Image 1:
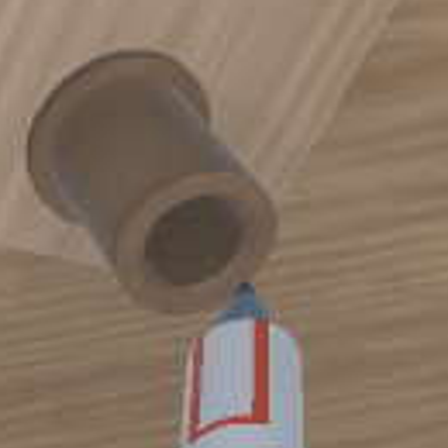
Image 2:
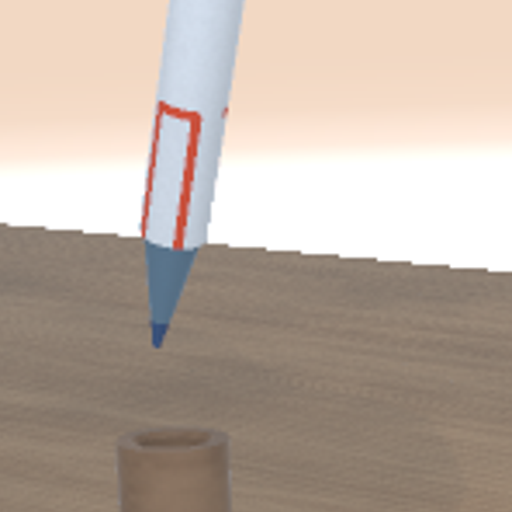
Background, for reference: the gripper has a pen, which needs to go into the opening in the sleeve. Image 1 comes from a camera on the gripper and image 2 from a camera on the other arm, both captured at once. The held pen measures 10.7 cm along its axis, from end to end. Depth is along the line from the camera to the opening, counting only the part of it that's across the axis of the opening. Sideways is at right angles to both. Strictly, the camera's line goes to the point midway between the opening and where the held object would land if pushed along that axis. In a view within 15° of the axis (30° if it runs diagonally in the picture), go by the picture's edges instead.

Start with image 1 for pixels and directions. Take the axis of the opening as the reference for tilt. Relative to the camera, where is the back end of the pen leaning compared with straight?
Toward the camera

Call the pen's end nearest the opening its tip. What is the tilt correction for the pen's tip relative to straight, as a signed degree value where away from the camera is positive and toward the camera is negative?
-16°

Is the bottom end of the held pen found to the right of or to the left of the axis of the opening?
right

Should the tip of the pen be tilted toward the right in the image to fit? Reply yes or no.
no

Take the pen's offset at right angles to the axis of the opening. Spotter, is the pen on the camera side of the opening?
Yes
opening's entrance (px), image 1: [196, 245]
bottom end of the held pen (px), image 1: [244, 286]
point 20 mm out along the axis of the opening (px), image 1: [274, 347]
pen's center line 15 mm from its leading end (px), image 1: [243, 361]
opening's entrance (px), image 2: [172, 439]
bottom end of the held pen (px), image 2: [156, 347]
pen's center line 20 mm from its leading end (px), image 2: [177, 203]
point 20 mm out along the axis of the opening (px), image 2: [165, 285]
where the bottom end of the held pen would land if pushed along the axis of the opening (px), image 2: [161, 441]
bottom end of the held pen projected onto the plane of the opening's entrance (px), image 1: [198, 226]
